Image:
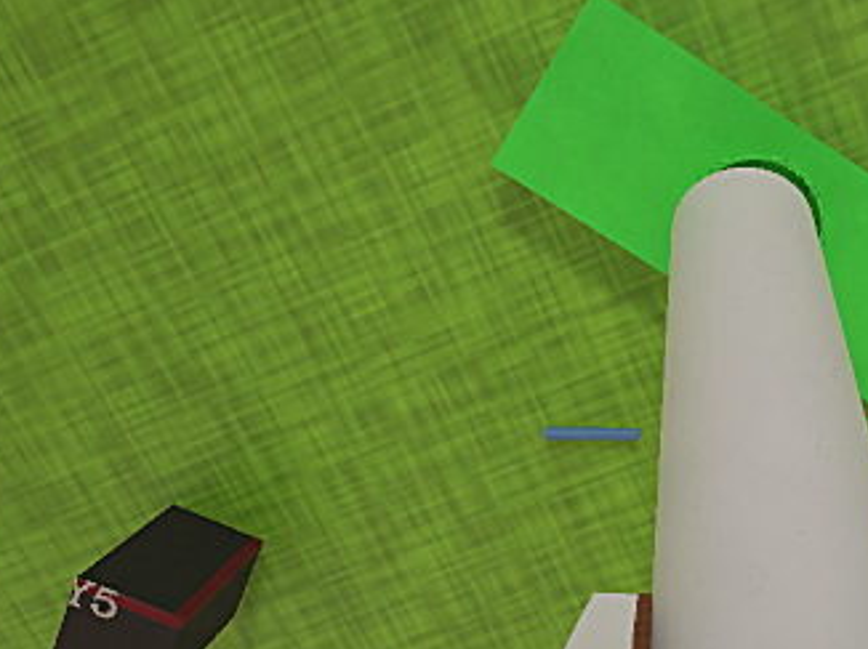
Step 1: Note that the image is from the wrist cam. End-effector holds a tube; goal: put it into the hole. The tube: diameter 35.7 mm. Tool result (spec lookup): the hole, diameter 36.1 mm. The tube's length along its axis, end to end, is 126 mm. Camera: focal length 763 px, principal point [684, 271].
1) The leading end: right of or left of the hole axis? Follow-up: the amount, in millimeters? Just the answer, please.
left, 4 mm

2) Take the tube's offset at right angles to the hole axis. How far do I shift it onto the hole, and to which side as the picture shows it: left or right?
4 mm to the right

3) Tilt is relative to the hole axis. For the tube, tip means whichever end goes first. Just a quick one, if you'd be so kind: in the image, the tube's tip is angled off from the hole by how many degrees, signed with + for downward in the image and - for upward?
-21°

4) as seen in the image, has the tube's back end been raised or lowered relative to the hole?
it's been lowered.

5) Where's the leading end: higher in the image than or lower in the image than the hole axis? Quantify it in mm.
higher, 1 mm

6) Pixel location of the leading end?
[742, 231]

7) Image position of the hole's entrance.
[754, 226]

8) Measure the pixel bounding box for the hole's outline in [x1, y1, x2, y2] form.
[688, 160, 821, 291]

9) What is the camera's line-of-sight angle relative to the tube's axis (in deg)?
30°

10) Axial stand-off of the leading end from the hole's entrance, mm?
Unclear when looking along the axis: roughly 6 to 28 mm. A look from the side would settle it.

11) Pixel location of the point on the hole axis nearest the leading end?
[758, 234]

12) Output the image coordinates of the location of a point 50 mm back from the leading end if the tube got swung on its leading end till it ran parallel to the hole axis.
[760, 272]

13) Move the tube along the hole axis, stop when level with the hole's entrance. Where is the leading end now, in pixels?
[739, 223]
